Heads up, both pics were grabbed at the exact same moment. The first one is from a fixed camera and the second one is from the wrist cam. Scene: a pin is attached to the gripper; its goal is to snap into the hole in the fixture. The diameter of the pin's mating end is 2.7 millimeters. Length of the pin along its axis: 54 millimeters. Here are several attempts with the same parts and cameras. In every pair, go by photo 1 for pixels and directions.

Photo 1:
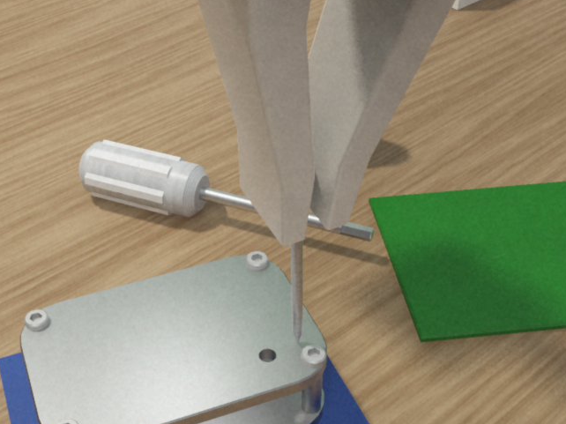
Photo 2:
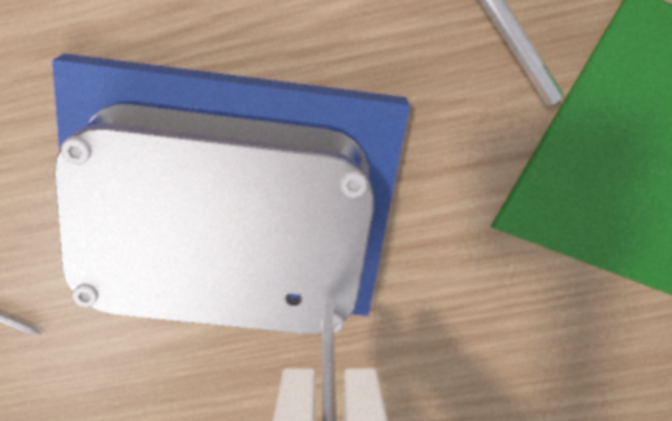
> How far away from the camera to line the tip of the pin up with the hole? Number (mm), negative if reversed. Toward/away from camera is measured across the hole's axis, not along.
-4

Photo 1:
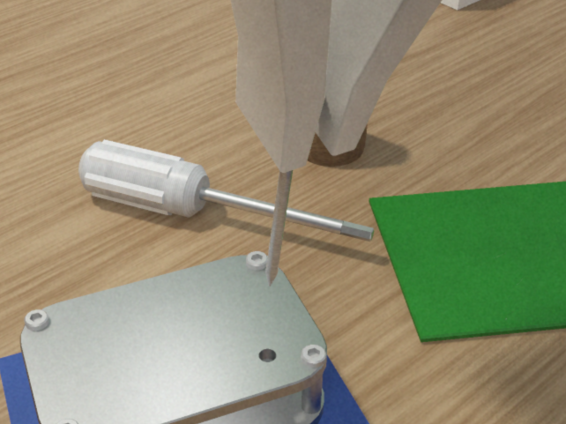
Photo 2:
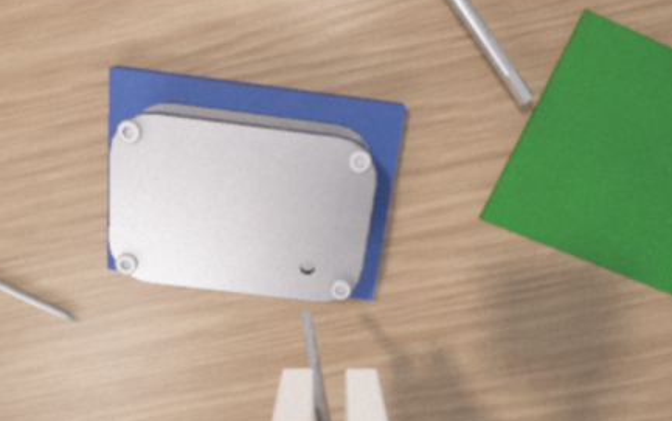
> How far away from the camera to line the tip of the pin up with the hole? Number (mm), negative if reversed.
1

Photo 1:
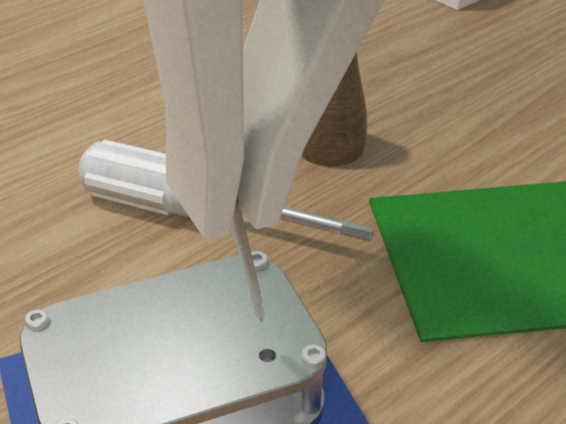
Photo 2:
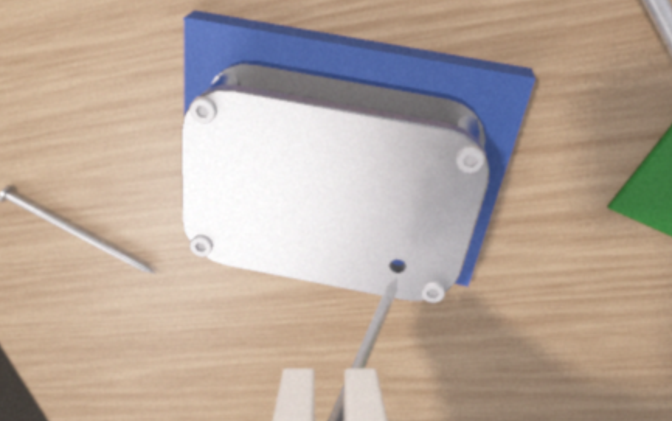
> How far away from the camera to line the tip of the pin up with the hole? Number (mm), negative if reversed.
-2
